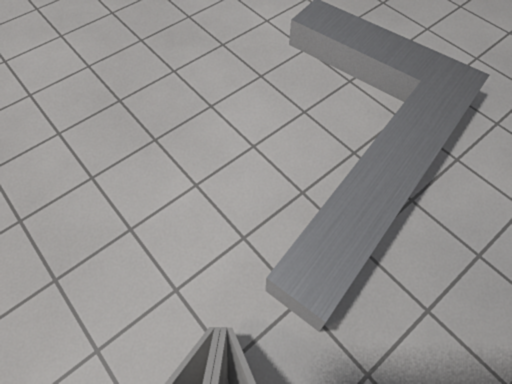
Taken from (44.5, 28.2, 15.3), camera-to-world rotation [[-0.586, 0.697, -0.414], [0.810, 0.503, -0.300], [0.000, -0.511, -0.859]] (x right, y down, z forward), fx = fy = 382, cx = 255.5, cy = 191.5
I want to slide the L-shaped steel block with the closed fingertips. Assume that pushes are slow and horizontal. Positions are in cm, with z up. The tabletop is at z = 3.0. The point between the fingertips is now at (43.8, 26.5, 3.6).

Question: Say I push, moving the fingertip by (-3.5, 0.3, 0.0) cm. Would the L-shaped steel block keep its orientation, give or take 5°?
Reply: Yes

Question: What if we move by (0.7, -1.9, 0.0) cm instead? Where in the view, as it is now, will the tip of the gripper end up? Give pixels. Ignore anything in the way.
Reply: (154, 331)

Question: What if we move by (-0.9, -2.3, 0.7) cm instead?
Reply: (176, 275)

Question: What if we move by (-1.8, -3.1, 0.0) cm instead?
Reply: (180, 244)
